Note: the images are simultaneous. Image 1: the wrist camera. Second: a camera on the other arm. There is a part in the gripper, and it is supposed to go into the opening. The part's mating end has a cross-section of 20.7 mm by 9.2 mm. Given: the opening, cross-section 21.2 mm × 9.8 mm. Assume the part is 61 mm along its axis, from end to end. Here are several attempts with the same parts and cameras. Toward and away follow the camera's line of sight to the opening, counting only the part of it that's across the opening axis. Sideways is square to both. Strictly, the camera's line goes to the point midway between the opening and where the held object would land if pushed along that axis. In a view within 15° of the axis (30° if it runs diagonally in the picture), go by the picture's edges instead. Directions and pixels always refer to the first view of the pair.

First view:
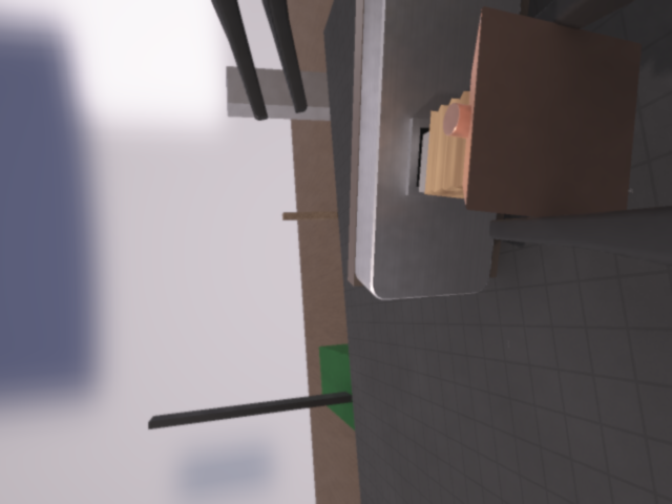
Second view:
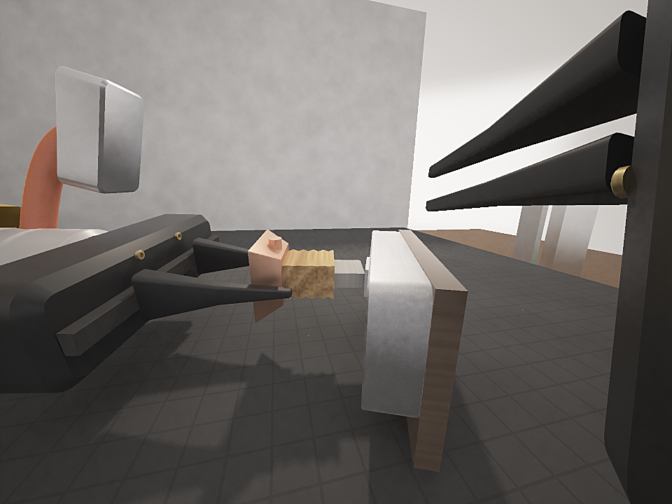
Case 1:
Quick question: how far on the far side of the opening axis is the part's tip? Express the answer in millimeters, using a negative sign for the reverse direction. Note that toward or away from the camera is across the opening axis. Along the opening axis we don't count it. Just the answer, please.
0
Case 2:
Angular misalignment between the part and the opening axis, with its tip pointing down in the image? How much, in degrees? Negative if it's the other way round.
11
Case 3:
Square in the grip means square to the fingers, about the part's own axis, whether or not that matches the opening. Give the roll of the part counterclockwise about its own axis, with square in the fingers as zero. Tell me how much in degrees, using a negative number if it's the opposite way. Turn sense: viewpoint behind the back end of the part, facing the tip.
0
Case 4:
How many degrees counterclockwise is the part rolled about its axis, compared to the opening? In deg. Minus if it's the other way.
-6
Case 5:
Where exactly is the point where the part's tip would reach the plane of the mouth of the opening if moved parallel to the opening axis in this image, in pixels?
(429, 164)

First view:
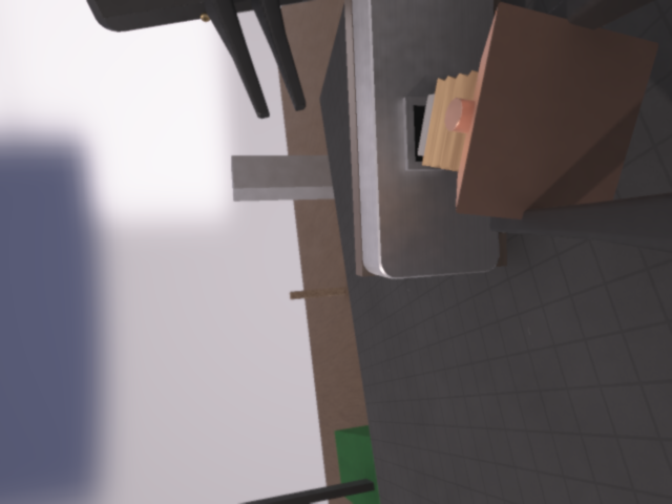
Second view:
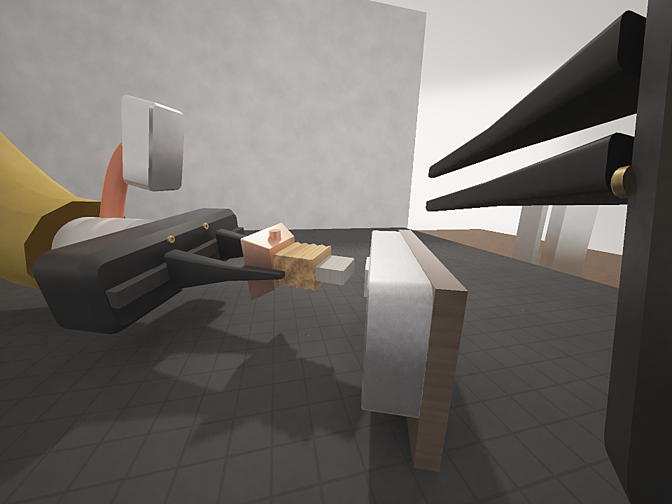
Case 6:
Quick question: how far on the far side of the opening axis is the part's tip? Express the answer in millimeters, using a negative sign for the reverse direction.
-2
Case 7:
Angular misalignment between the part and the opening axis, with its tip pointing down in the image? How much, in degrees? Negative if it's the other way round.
-12
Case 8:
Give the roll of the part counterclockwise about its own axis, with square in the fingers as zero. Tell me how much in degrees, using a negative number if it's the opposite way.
0
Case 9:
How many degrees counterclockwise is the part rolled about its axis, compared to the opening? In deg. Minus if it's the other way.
-7
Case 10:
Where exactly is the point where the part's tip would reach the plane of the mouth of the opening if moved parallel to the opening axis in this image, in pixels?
(421, 133)
